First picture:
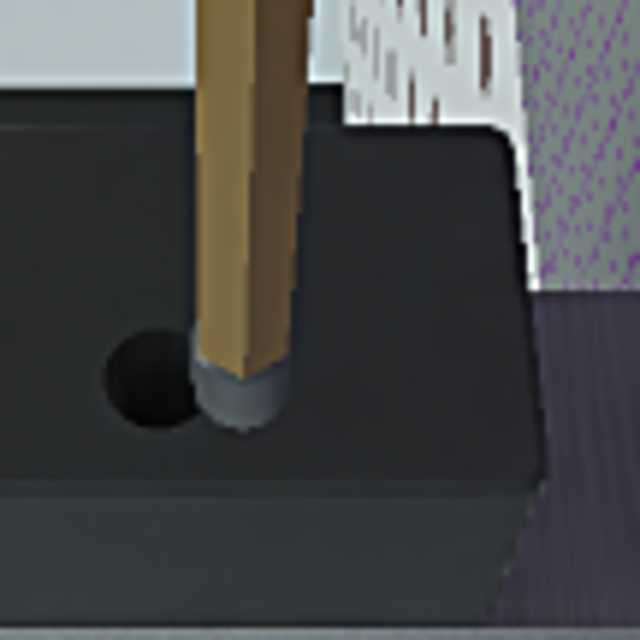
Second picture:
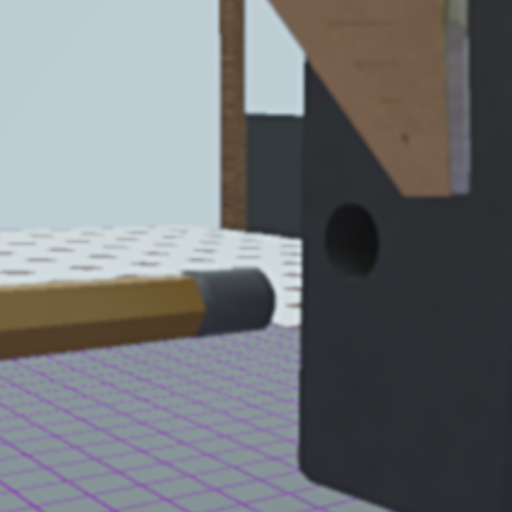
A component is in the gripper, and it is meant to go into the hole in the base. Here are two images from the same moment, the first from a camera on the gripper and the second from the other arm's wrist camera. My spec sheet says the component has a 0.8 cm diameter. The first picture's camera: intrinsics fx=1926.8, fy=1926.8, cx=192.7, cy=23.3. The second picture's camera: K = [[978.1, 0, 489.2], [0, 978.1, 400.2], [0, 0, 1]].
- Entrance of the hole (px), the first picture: (158, 378)
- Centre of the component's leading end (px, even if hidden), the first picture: (241, 388)
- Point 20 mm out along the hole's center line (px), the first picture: (152, 279)
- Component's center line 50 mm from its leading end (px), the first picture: (250, 73)
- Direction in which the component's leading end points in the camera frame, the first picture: [0.01, 0.56, 0.83]
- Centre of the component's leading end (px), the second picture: (261, 298)
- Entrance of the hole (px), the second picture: (351, 241)
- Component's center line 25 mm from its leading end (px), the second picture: (73, 315)
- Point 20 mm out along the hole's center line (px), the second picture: (222, 246)
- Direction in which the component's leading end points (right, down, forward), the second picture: [0.62, -0.15, 0.77]
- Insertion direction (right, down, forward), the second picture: [0.62, -0.15, 0.77]
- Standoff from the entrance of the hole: 10.1 mm
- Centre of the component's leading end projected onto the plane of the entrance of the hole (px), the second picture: (321, 293)
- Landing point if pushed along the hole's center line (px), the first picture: (239, 433)
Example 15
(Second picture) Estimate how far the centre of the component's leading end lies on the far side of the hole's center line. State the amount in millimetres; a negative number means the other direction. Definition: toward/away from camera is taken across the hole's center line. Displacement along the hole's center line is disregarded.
6.5
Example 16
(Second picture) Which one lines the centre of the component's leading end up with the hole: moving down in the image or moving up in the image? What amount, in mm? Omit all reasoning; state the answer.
Up, 6.4 mm
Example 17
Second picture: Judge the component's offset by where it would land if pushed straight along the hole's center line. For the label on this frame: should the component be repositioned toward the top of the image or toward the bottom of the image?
Top
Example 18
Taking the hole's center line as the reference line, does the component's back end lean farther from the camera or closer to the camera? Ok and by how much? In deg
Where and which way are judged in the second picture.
0 degrees
